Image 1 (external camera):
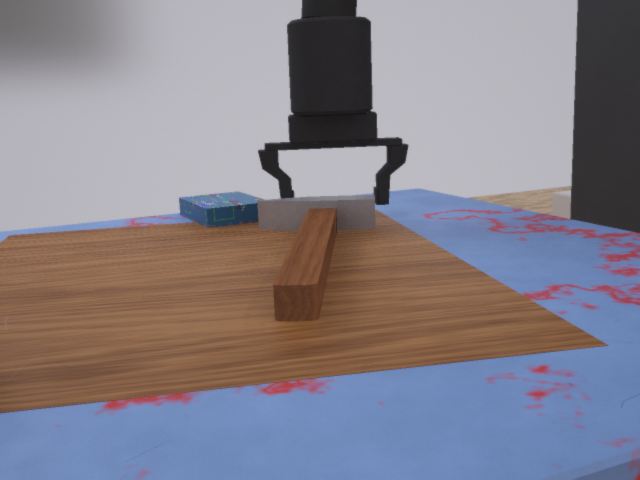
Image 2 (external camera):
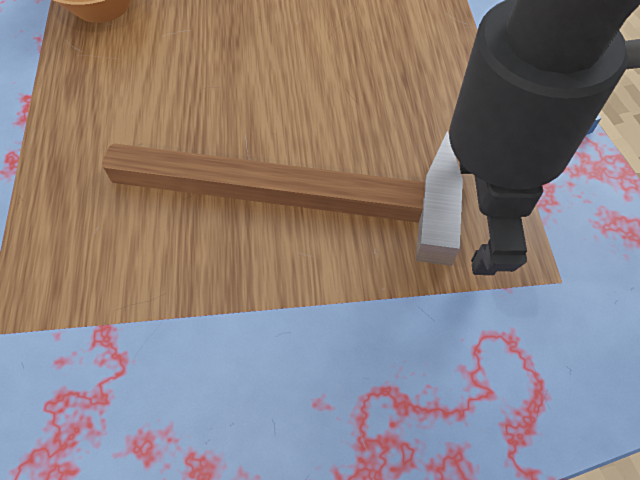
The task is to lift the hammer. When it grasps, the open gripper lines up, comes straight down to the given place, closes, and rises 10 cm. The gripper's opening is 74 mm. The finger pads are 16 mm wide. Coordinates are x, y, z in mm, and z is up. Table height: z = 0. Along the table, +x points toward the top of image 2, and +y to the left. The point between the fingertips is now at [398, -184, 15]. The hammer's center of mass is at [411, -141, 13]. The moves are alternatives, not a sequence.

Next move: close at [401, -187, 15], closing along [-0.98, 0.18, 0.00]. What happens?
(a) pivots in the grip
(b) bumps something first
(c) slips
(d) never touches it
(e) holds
d

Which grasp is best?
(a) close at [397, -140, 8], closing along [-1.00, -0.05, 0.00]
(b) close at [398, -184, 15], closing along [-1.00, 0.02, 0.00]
(a)

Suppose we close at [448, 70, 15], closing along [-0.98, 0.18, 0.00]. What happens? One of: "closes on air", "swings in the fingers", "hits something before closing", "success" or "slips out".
swings in the fingers

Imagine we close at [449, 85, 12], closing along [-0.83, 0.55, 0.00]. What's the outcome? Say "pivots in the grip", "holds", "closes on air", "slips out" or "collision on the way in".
pivots in the grip

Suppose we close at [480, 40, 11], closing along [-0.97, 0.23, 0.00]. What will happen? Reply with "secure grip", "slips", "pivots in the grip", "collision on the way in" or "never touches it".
collision on the way in

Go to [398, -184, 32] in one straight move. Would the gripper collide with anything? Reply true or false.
false
